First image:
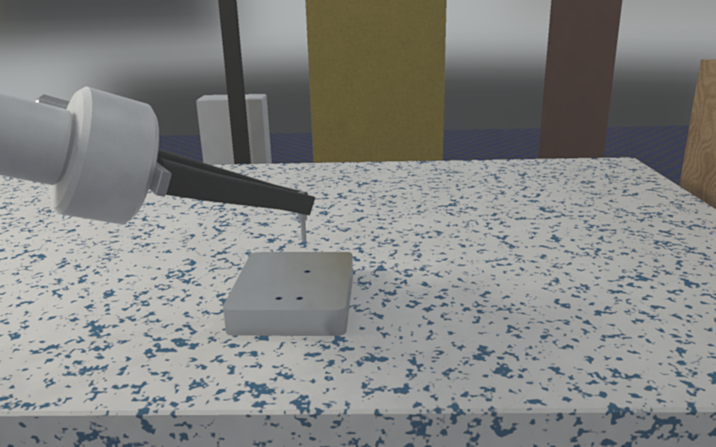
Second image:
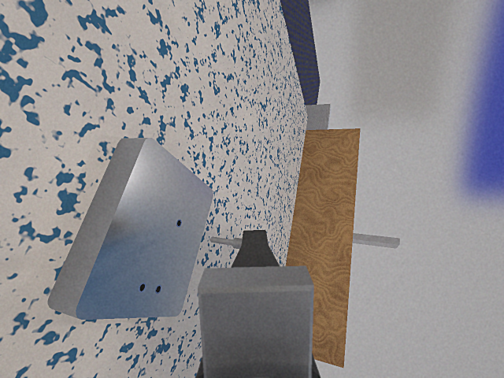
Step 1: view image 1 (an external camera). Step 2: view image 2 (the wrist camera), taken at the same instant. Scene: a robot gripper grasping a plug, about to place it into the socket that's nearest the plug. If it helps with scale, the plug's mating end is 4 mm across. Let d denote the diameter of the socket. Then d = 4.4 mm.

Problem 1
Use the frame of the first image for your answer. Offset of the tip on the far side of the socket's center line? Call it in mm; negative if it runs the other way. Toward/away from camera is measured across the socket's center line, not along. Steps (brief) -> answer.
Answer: The first image: tip at [304, 241], socket at [307, 271]
The second image: tip at [211, 239], socket at [179, 223]
Let g be the gap along the axis, d the offset away from the first image's camera, and s the offset to the right in the first image
s ≈ -1.1 mm
In the first image it looks 23.9 mm out along the axis: 0.91 g + 0.42 d = 23.9
In the second image it looks 8.1 mm across the axis (down is positive): -1.0 d + 0.06 s = 8.1
Solving: g = 30.0 mm, d = -8.2 mm
So: -8.2
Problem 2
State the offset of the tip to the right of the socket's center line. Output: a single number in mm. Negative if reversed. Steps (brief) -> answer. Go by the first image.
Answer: Tip at [304, 241], socket at [307, 271]
Gap along the axis ≈ 30.1 mm
Pushed straight in, it lands at [306, 275]
Its miss has a component of 1.3 px to the left
Scale that way ≈ 1.24 px/mm
Offset = 1.3 / 1.24 = 1.0 mm
So: -1.0
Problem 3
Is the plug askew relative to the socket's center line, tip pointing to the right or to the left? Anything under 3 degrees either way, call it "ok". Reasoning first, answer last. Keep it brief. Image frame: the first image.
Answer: Tip at [304, 241]
30 mm back along its center line: [302, 205]
If it were straight, that would be at [302, 205]
The difference has a component of 0.0 px to the right
At about 1.31 px/mm, that's 0.0 / 1.31 = 0.0 mm
Its tail end leans asin(0.0 / 30) = 0° that way
So: ok
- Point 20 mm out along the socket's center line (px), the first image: [305, 249]
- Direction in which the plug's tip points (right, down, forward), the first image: [0.02, 0.94, 0.35]
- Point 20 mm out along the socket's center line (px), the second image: [202, 226]
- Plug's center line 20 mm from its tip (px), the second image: [237, 243]
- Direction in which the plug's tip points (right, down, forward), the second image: [-0.93, -0.06, 0.37]
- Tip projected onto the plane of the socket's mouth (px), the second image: [175, 234]
